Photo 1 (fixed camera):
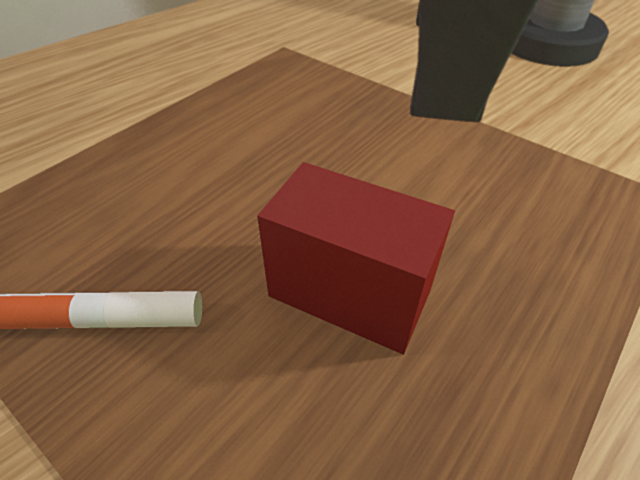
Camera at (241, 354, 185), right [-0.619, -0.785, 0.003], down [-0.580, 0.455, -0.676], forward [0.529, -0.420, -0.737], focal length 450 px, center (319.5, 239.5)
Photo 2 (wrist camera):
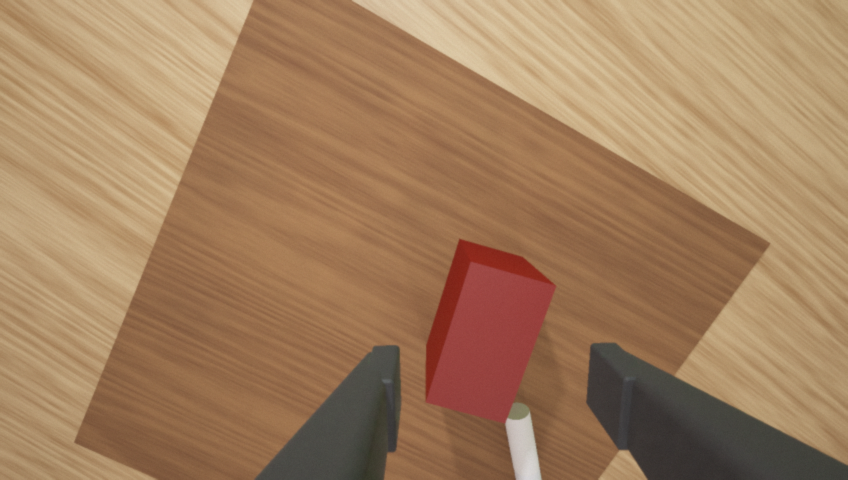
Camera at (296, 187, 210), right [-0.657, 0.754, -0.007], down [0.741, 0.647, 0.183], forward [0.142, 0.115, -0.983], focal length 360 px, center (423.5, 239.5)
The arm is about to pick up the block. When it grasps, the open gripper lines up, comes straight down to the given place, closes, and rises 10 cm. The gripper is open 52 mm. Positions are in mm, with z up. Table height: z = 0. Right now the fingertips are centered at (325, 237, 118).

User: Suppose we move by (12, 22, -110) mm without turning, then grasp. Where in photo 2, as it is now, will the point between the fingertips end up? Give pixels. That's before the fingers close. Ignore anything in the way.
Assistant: (473, 308)

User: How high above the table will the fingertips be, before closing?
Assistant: 8 mm

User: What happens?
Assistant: It's held firmly, and lifts cleanly.

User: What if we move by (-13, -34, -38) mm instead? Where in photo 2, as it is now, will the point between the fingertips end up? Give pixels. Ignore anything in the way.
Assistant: (431, 238)

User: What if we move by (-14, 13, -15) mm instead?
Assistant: (546, 342)

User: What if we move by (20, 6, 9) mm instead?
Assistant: (464, 456)

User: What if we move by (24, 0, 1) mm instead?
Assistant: (436, 434)
